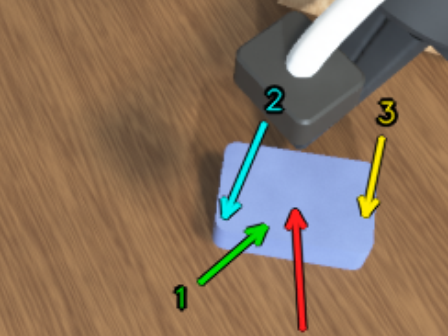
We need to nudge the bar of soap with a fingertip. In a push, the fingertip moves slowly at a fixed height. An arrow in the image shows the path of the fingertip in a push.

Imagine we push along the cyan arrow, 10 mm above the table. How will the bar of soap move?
It slides, and turns counterclockwise by about 40° (seen from above).

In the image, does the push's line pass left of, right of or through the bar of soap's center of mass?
Left of it

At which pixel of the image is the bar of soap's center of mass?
[294, 205]

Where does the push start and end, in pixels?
From [264, 124] to [225, 215]
